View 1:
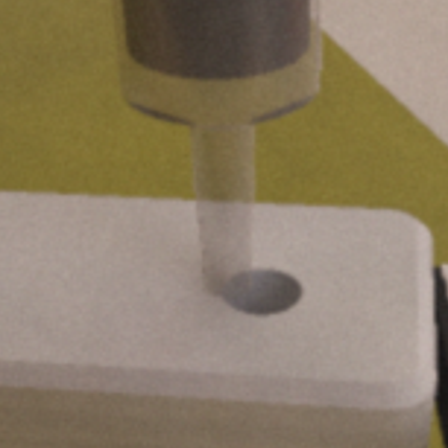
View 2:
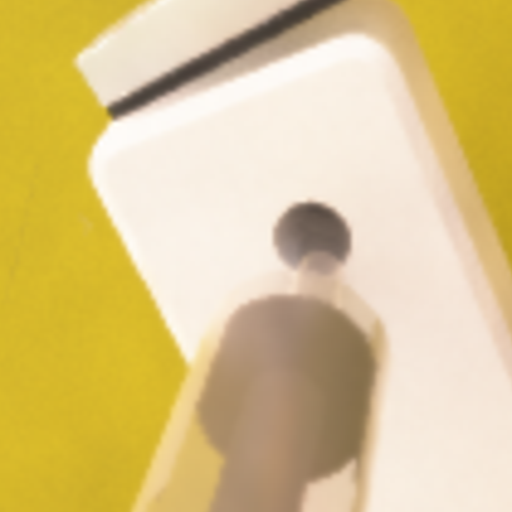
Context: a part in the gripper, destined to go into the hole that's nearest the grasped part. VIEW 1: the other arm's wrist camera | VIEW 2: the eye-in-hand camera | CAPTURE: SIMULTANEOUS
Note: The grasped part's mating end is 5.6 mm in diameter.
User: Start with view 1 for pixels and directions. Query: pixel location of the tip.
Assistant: x=228, y=284

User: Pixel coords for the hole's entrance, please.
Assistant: x=262, y=291

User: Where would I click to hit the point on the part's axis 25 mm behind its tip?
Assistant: x=218, y=31

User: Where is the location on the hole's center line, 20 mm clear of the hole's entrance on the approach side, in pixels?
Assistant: x=259, y=95

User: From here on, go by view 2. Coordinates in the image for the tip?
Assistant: x=320, y=273

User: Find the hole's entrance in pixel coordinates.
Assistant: x=312, y=239

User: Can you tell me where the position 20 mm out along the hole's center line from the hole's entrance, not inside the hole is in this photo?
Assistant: x=288, y=319

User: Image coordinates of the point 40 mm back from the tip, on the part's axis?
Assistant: x=269, y=459

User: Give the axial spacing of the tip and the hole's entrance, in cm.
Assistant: 0.0 cm

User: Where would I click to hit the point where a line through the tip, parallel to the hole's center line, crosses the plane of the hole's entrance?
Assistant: x=320, y=272

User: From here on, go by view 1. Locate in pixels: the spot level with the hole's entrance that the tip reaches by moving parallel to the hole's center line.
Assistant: x=228, y=285

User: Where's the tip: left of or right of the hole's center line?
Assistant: Left

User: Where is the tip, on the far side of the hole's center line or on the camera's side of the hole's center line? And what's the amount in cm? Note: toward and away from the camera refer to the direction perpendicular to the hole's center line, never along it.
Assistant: Far side, 0.1 cm

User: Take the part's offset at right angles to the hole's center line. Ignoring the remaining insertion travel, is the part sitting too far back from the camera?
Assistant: Yes.
